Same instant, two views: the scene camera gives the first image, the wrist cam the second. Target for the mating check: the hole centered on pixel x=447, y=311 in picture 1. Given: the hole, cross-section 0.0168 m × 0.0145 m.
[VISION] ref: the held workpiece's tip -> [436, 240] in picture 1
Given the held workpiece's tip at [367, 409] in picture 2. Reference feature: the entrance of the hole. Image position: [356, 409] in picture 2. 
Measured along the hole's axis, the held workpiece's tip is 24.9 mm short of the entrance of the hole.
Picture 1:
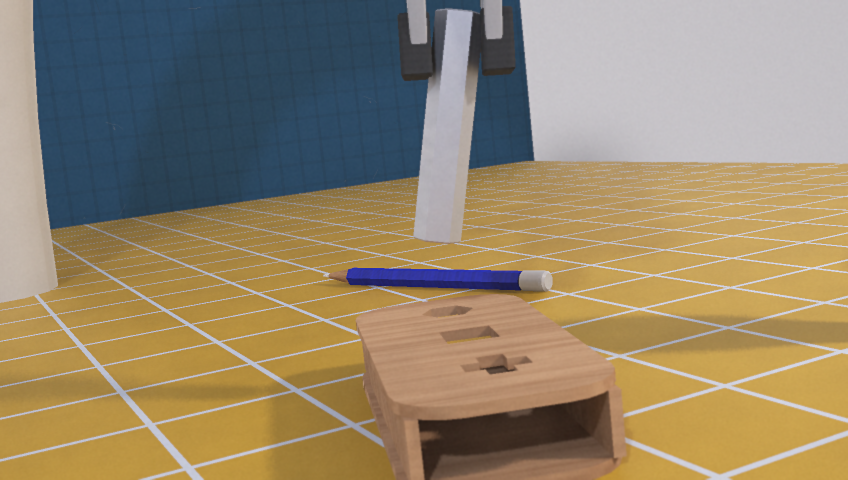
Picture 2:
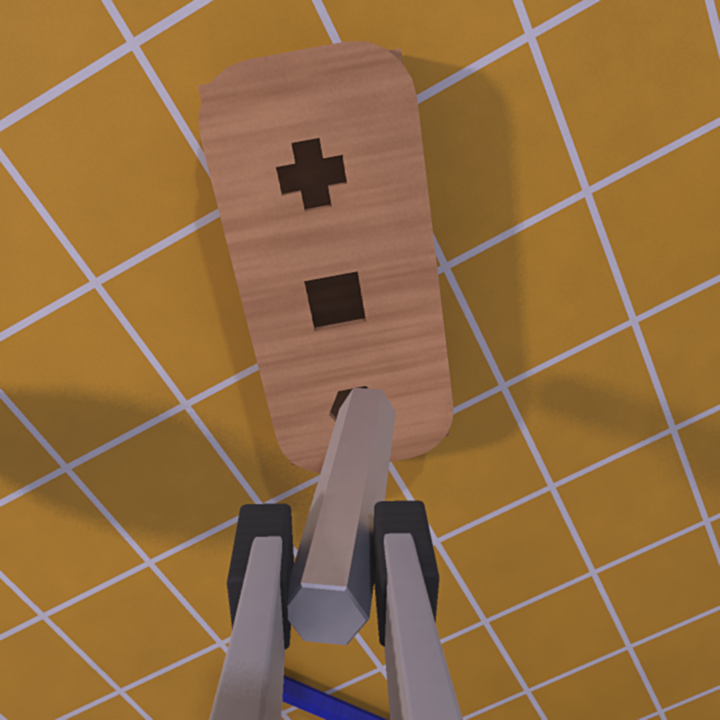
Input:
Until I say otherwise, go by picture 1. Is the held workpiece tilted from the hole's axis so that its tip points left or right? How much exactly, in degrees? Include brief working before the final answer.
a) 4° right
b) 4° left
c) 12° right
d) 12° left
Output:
Tip at [436, 240]
50 mm back along its center line: [453, 73]
If it were straight, that would be at [419, 73]
The difference has a component of 34.0 px right
At about 3.38 px/mm, that's 34.0 / 3.38 = 10.1 mm
Its back end leans asin(10.1 / 50) = 12° that way, so its tip points left
So: d
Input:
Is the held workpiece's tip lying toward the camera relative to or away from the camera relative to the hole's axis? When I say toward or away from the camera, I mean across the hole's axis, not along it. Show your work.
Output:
Picture 1: tip at [436, 240], hole at [447, 311]
Picture 2: tip at [367, 409], hole at [356, 409]
Let g be the gap along the axis, d the offset away from picture 1's camera, and s the offset to the right in picture 1
s ≈ -1.0 mm
In picture 1 it looks 21.6 mm out along the axis: 0.98 g + 0.21 d = 21.6
In picture 2 it looks 0.5 mm out along the axis: 0.47 g + 0.87 d - 0.13 s = 0.5
Solving: g = 24.8 mm, d = -13.0 mm
So: Toward
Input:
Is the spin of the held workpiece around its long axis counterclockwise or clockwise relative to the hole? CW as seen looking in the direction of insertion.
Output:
Clockwise
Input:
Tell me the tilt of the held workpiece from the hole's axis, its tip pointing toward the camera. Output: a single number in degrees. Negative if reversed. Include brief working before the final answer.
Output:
If it were straight, the held workpiece would be seen about 82° from end-on
It's seen about 83° from end-on
Its back end leans 83 - 82 = 1° away from the camera, so its tip points toward the camera
So: 1
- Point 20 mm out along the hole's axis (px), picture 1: [441, 249]
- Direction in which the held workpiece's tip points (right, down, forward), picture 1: [-0.10, 0.99, 0.12]
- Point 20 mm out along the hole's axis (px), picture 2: [362, 444]
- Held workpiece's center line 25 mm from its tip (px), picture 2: [356, 464]
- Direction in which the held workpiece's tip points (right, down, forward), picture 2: [0.12, -0.41, 0.90]
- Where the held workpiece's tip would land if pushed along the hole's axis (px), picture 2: [359, 369]
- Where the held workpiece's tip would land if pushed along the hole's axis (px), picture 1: [445, 320]
